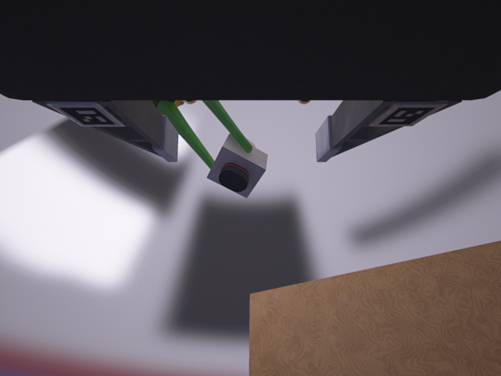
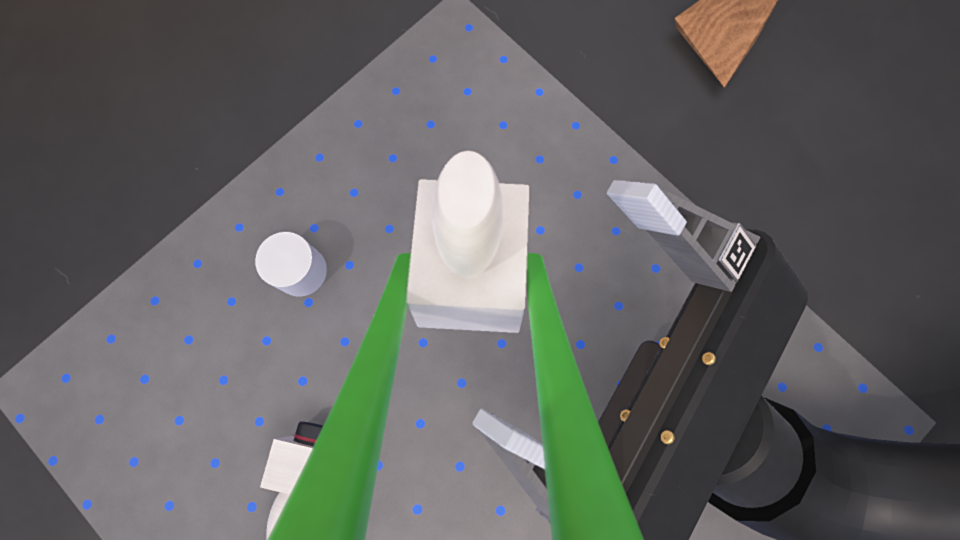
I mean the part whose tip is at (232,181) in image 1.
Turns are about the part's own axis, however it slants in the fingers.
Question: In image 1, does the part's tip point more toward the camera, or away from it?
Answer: toward
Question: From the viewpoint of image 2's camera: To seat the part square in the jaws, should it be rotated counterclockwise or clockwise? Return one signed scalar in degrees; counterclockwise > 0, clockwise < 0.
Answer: 3.3
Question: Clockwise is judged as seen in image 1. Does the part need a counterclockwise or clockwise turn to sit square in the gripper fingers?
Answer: clockwise
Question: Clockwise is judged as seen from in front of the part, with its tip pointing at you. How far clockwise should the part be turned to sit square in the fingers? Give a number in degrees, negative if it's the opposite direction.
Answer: 3.3
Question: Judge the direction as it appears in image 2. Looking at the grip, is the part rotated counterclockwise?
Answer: no
